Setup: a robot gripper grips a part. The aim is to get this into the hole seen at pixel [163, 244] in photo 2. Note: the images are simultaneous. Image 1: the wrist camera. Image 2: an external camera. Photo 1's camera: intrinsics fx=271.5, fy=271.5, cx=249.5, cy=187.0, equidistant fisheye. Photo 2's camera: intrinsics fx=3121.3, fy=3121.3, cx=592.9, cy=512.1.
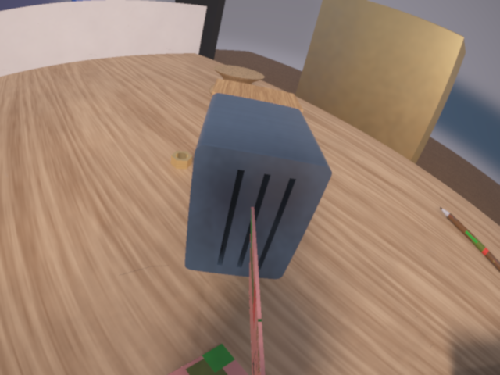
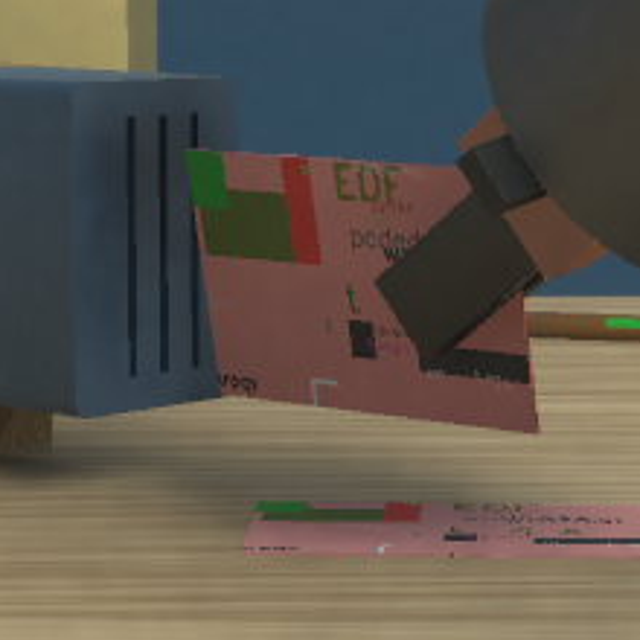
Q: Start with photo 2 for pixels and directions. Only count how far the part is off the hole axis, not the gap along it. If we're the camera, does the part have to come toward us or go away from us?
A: toward us
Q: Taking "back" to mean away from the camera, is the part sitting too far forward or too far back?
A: too far back
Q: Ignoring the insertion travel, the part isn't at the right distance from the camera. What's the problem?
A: It's too far from the camera.
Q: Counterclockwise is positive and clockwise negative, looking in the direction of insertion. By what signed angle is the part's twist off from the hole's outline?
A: +11°
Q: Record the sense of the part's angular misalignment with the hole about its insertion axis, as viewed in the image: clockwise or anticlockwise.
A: anticlockwise
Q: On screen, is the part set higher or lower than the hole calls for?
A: lower
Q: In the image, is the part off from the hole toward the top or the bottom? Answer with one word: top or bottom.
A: bottom
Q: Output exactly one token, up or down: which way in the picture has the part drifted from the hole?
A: down
